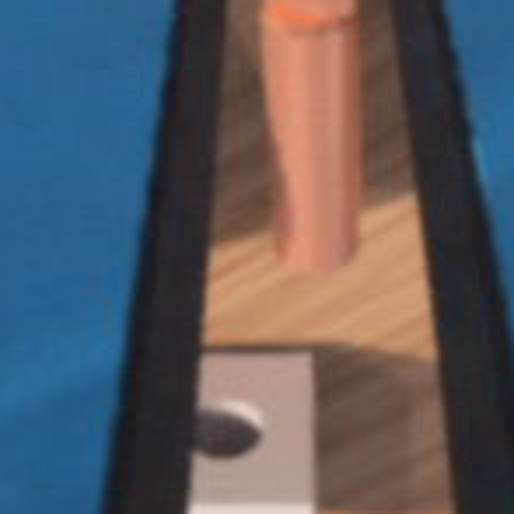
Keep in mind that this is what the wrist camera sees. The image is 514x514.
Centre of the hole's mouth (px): (224, 429)
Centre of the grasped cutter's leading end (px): (317, 250)
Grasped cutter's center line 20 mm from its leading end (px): (314, 141)
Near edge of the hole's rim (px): (225, 459)
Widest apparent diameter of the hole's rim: 79 px
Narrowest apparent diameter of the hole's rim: 59 px
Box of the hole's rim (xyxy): [185, 401, 263, 459]
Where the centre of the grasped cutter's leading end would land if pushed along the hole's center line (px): (321, 433)
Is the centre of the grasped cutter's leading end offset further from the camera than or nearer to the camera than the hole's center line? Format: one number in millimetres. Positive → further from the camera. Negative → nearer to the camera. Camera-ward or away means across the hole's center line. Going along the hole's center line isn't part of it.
-2.0
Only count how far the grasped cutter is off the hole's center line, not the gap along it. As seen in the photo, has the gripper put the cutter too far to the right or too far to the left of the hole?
It has put it too far to the right.
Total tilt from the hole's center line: 0.5°
